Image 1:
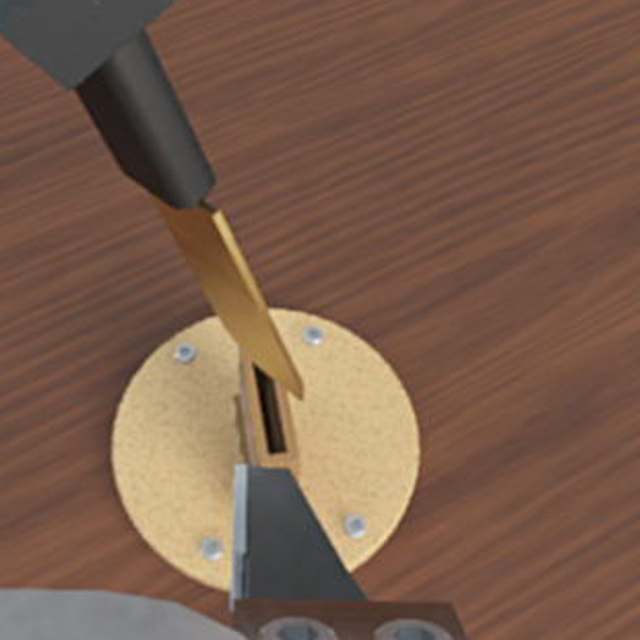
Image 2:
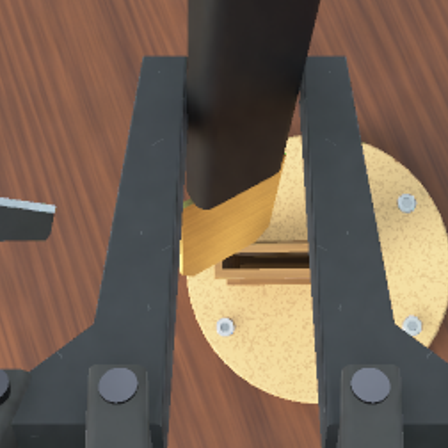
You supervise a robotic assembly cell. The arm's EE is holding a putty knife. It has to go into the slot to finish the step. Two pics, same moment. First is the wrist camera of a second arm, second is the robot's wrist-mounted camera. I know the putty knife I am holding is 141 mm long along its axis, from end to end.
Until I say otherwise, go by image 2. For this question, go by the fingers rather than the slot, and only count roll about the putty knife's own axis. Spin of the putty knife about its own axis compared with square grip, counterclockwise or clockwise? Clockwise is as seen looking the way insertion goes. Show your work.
Across its leading end, its midline runs from x=192, y=275 to x=253, y=241
Square in the fingers, that would run from x=188, y=257 to x=258, y=258
So it's rolled about 31° counterclockwise
=> counterclockwise
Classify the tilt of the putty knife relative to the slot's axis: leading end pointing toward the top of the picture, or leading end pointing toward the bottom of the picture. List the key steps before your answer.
Leading end at x=223, y=258
50 mm back along its center line: x=233, y=182
If it were straight, that would be at x=179, y=252
The difference has a component of 71.0 px toward the top of the picture
At about 4.92 px/mm, that's 71.0 / 4.92 = 14.4 mm
Its back end leans asin(14.4 / 50) = 17° that way, so its leading end points toward the bottom of the picture
=> down
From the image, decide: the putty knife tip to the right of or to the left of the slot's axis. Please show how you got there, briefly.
Leading end at x=223, y=258, slot at x=271, y=260
Gap along the axis ≈ 26.8 mm
Pushed straight in, it lands at x=240, y=260
Its miss has a component of 31.4 px left
Scale that way ≈ 3.52 px/mm
Offset = 31.4 / 3.52 = 8.9 mm
=> left
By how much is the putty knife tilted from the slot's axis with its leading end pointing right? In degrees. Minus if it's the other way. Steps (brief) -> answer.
Leading end at x=223, y=258
50 mm back along its center line: x=233, y=182
If it were straight, that would be at x=179, y=252
The difference has a component of 49.7 px right
At about 4.8 px/mm, that's 49.7 / 4.8 = 10.4 mm
Its back end leans asin(10.4 / 50) = 12° that way, so its leading end points left
=> -12
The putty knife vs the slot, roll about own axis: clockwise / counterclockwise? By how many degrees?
31° counterclockwise
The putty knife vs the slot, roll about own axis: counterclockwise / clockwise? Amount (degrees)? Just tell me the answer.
31° counterclockwise
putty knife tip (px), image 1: x=274, y=378
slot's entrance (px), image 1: x=268, y=398
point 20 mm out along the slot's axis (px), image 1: x=268, y=356
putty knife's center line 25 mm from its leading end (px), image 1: x=231, y=296
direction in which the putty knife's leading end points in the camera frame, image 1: [0.31, 0.61, 0.73]
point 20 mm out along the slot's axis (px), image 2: x=262, y=258
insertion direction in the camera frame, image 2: [0.15, 0.19, 0.97]
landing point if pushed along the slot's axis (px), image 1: x=273, y=433
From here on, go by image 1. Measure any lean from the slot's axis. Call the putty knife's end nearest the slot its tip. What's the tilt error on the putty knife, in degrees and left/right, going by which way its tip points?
19° right
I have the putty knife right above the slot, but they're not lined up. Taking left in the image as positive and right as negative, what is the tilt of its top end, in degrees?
19°
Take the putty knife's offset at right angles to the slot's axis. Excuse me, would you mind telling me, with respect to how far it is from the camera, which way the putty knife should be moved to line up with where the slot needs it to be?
Farther from the camera
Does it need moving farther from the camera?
Yes.
